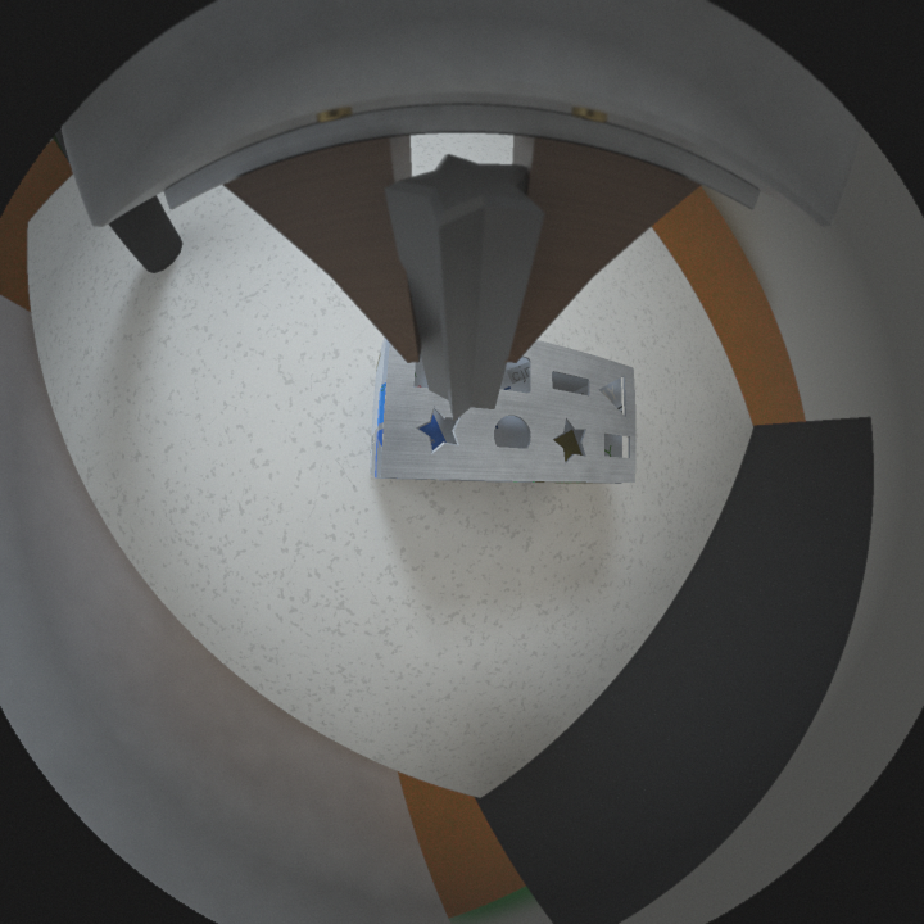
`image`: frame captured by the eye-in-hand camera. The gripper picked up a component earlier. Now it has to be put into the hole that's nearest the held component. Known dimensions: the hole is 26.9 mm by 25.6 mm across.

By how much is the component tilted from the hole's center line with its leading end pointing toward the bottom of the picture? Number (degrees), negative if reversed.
+11
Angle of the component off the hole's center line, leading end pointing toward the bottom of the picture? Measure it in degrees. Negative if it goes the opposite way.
+11
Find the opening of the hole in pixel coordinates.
(440, 430)
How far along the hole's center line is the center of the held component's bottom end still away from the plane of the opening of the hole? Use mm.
Can't tell exactly at this size: about 68 to 90 mm. A closer look would settle it.
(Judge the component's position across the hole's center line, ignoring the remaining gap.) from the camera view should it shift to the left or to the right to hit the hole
to the right
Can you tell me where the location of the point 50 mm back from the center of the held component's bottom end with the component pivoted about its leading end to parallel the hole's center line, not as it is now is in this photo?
(536, 347)
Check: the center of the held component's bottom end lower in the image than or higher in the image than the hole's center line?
Higher
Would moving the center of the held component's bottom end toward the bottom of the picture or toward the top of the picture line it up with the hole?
Down
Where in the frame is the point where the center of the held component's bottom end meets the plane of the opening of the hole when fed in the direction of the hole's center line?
(419, 420)
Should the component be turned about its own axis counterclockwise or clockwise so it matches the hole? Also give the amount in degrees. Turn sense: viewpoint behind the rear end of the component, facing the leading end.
Clockwise, 1°
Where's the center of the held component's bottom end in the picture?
(464, 391)
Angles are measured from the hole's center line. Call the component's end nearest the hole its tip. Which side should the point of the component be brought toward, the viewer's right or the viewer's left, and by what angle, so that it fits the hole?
The viewer's left, 18°
